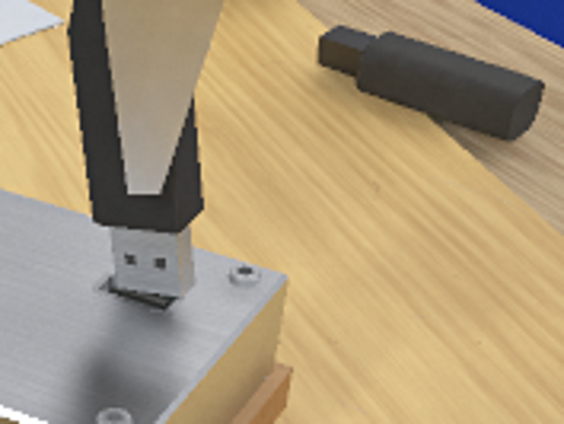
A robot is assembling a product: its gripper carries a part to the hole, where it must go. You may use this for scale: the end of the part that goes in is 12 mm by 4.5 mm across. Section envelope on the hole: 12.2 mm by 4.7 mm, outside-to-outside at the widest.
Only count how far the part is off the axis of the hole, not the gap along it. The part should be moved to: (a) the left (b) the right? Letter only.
a

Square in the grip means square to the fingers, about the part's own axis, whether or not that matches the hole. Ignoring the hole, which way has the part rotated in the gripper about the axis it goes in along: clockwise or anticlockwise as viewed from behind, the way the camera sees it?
clockwise

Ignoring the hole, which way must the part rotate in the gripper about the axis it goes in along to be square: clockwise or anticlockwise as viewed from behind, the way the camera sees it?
anticlockwise

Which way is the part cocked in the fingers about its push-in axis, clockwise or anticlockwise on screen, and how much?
clockwise, 27°

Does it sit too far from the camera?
No.

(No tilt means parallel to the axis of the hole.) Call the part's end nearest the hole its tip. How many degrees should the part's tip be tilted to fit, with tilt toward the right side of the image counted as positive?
-11°

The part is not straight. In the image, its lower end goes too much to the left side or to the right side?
right

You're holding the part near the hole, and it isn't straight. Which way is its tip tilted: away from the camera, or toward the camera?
toward

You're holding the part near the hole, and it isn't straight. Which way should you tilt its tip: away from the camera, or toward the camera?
away

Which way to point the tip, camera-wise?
Away from the camera.
